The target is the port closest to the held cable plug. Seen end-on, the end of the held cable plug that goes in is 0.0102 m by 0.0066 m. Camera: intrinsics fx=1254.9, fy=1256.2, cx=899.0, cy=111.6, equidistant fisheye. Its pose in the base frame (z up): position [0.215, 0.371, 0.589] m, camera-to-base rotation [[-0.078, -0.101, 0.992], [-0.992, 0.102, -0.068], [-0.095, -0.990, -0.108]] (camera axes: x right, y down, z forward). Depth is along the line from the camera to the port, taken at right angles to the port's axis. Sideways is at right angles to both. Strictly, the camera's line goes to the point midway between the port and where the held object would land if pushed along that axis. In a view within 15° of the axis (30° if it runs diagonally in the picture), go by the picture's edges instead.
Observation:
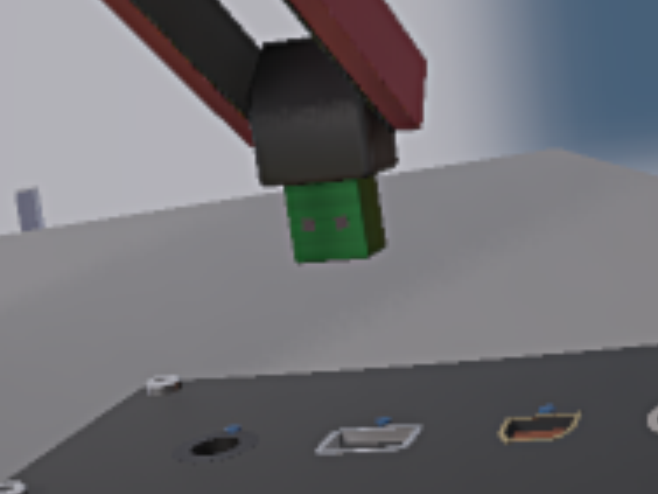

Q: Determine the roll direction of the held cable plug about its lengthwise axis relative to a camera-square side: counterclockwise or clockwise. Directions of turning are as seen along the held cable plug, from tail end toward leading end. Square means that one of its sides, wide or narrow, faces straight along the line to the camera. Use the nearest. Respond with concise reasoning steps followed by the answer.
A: Across its leading end, its midline runs from (305,259) to (378,253)
Square to the camera, that would run from (301,262) to (381,250)
So it's rolled about 25° clockwise
Answer: Clockwise

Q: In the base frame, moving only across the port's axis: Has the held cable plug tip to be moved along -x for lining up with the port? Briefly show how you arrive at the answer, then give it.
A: Move right ≈ -0.8 mm, along [0.38, -0.92, 0.00]
Move farther from the camera ≈ -2.4 mm, along [0.92, 0.38, 0.00]
x: -0.8 × 0.38 + -2.4 × 0.92 = -2.5 mm
Answer: Yes

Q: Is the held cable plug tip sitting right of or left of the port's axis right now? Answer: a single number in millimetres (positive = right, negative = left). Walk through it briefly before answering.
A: Leading end at (341,256), port at (369,439)
Gap along the axis ≈ 22.9 mm
Pushed straight in, it lands at (374,432)
Its miss has a component of 6.4 px right
Scale that way ≈ 7.74 px/mm
Offset = 6.4 / 7.74 = 0.8 mm
Answer: 0.8

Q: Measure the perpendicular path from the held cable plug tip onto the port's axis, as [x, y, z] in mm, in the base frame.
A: [-2.5, -0.1, 0.0]

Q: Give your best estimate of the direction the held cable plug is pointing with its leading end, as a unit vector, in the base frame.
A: [-0.01, 0.00, -1.00]

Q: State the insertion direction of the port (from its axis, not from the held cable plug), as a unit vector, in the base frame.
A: [0.00, 0.00, -1.00]

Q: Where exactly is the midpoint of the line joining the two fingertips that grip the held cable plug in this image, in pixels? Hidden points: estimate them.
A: (336,103)

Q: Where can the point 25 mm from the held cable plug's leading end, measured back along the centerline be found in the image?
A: (313,52)

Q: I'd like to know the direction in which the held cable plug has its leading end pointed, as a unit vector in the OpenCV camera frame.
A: [0.10, 0.99, 0.10]

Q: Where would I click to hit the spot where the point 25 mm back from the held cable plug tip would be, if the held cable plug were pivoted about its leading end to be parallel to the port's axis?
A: (313,52)
